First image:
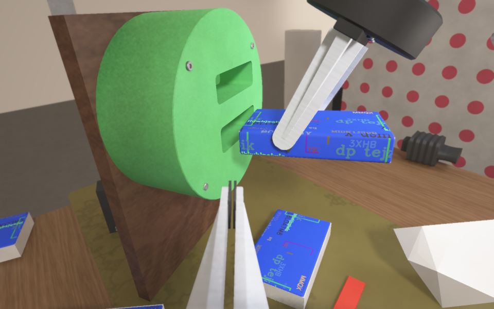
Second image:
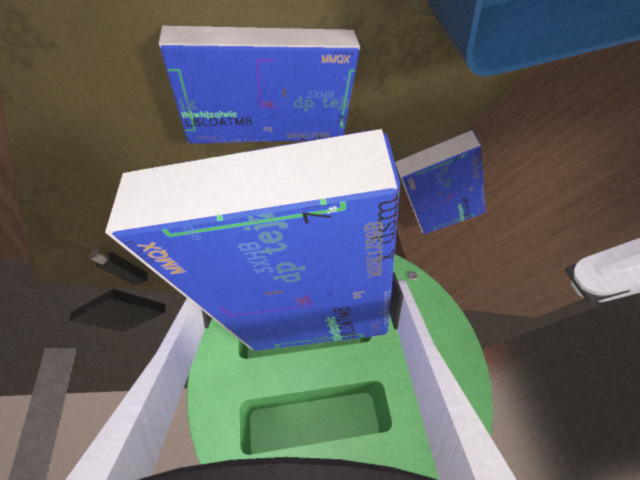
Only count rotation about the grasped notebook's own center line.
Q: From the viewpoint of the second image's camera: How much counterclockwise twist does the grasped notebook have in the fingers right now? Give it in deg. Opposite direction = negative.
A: +4.5

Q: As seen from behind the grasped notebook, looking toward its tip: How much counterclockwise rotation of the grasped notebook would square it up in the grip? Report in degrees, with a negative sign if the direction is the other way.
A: -4.5
